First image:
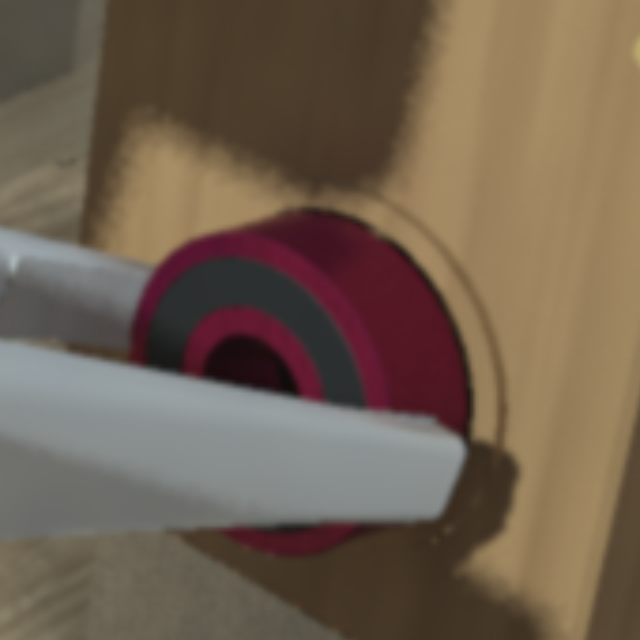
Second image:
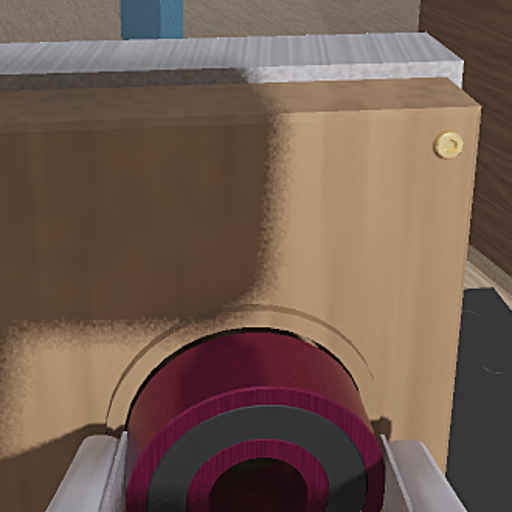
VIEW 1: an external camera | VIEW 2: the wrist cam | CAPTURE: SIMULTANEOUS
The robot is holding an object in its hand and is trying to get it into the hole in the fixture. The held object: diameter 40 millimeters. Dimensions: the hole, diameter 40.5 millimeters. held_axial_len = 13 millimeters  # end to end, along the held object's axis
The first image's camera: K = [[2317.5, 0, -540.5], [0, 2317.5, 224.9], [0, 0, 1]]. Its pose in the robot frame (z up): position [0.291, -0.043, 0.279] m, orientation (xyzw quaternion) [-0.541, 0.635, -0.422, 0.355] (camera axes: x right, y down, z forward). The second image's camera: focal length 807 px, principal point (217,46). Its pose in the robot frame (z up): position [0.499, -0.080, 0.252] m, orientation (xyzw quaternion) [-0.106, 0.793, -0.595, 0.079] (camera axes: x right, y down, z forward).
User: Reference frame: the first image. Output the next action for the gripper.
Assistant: It's lined up and straight, so push it straight in.
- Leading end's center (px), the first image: (324,371)
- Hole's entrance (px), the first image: (330,369)
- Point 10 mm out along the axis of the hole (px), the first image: (273,387)
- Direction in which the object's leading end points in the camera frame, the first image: [0.86, -0.19, 0.47]
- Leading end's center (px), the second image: (246,436)
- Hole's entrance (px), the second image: (245,431)
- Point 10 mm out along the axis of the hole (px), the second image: (253,478)
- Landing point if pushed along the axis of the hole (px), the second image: (245,431)
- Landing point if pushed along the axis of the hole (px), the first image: (331,369)
